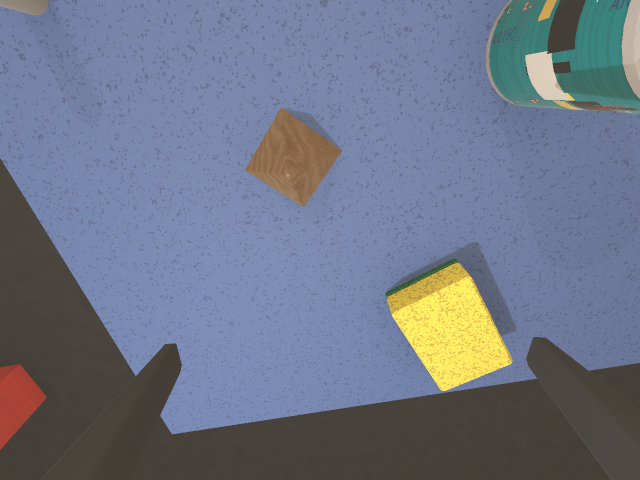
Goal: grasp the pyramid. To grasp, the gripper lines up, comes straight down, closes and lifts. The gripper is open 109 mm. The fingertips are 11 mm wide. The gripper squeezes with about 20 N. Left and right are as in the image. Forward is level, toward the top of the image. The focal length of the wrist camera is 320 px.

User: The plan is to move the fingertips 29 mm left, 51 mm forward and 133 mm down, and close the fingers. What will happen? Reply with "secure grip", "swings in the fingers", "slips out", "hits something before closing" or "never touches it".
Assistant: never touches it

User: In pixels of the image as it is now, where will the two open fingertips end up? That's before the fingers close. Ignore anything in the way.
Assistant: (201, 133) and (376, 130)

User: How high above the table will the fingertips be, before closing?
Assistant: 33 mm

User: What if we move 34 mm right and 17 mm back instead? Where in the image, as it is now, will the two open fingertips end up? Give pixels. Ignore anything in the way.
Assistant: (290, 393) and (616, 388)

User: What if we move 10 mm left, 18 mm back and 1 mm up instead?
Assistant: (158, 397) and (487, 391)
